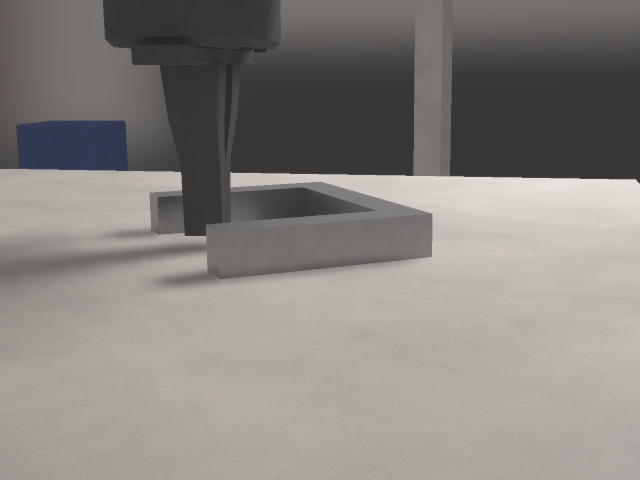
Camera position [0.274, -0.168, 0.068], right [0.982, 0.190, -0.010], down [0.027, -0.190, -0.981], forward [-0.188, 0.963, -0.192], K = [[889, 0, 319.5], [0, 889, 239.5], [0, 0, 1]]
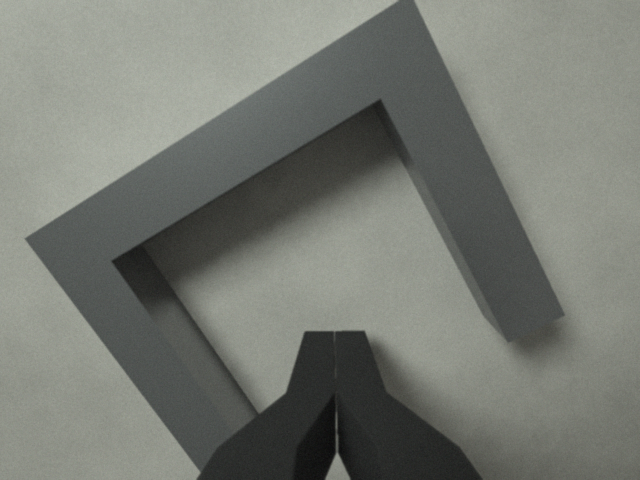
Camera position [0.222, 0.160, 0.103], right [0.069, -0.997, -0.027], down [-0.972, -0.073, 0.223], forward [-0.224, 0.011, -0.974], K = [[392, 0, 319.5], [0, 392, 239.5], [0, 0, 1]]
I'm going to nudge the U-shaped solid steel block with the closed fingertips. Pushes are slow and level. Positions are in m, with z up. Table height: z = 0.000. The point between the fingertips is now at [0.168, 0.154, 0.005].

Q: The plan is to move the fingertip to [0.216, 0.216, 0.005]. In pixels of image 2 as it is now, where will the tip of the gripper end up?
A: [103, 162]

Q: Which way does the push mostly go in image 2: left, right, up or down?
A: left

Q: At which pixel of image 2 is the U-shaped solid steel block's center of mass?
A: [277, 233]

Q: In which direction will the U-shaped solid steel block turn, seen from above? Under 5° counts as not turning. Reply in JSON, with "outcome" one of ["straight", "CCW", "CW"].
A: {"outcome": "CW"}

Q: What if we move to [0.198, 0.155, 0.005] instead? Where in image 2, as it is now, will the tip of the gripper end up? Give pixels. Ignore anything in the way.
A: [341, 250]

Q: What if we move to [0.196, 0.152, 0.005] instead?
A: [353, 256]

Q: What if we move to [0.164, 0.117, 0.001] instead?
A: [464, 369]
